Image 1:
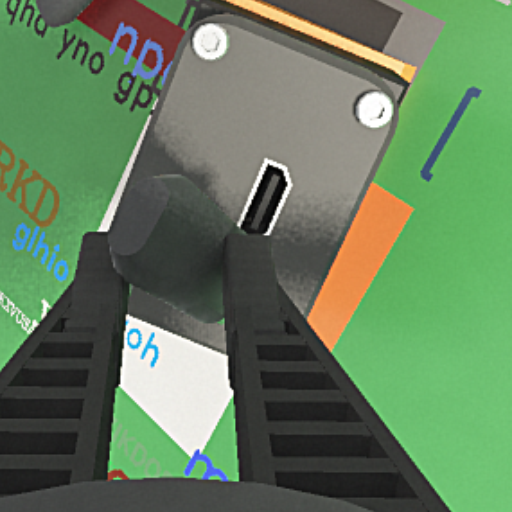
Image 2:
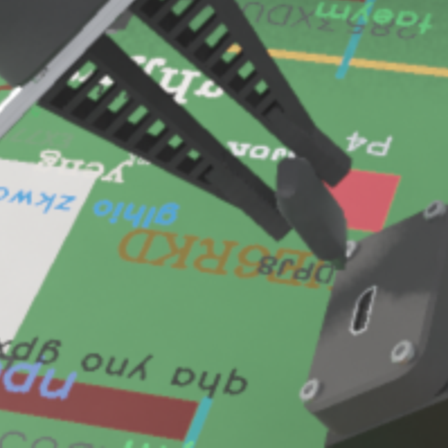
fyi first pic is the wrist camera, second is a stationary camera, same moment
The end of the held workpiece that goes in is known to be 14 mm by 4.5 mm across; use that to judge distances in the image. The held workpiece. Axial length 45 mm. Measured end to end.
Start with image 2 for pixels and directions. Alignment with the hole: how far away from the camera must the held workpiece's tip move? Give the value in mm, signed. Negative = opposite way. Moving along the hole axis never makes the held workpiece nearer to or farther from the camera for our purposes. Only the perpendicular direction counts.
-10.9
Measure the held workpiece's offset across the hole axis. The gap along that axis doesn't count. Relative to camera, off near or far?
Far
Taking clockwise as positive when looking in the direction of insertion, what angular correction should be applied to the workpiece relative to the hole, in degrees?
-3°
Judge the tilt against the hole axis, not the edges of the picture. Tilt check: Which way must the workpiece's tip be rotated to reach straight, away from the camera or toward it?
The tip must be rotated 34° toward the camera.
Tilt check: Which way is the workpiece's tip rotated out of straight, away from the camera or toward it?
The tip is rotated 34° away from the camera.
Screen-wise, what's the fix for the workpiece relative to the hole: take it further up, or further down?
Take it further down on the screen.
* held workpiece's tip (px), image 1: [238, 289]
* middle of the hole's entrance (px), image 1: [264, 203]
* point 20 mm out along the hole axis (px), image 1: [261, 231]
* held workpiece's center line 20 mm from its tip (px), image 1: [201, 262]
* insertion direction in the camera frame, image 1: [0.11, -0.28, 0.95]
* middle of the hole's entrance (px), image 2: [362, 311]
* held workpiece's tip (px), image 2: [339, 246]
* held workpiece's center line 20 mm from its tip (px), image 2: [317, 216]
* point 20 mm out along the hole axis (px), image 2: [314, 265]
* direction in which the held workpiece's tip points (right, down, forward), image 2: [0.29, 0.53, 0.79]
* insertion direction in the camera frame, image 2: [0.64, 0.68, 0.35]
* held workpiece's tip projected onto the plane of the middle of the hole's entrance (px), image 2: [369, 275]
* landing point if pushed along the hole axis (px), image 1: [242, 268]
